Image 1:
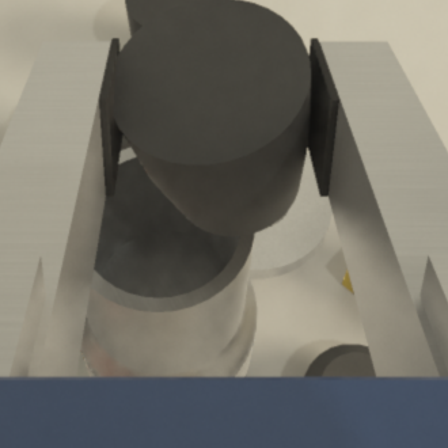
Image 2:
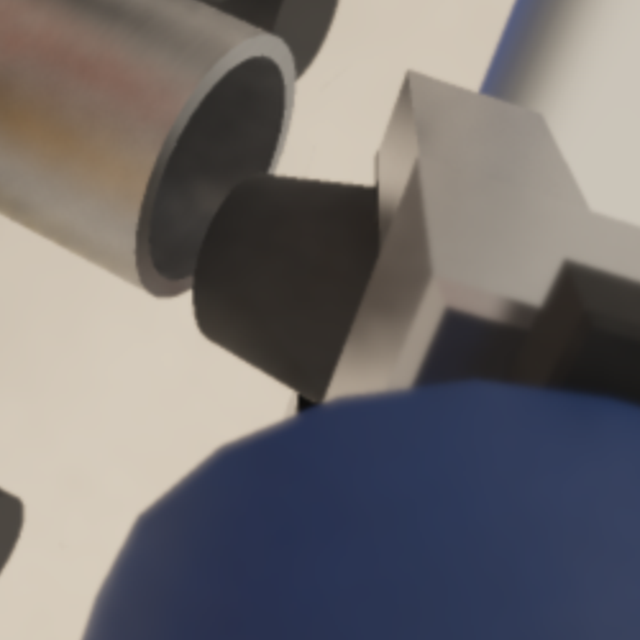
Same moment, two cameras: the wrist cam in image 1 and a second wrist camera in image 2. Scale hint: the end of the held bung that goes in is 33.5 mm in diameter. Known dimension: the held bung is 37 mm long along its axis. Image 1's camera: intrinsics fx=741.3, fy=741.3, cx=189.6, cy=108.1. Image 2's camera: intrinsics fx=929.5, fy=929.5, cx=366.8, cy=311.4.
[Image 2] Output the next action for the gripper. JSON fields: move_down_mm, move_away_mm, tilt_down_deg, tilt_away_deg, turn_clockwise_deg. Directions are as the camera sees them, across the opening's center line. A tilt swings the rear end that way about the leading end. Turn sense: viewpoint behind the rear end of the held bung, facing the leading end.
{"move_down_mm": -10.2, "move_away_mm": -15.3, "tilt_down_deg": 8, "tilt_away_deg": 8, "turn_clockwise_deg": 0}
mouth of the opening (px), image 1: (160, 220)
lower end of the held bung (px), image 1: (235, 176)
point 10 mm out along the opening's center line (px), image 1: (158, 196)
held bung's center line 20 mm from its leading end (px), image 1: (221, 127)
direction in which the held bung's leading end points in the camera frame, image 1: [0.18, 0.55, 0.82]
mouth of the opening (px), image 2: (222, 171)
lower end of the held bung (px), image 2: (243, 259)
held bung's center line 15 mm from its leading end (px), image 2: (327, 287)
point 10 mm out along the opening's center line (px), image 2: (283, 201)
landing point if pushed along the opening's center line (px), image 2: (225, 250)
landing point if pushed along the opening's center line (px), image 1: (235, 184)

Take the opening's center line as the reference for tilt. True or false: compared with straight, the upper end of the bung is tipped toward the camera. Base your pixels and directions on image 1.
True

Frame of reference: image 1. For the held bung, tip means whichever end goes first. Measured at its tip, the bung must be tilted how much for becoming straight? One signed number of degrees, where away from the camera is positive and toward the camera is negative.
-3.3°
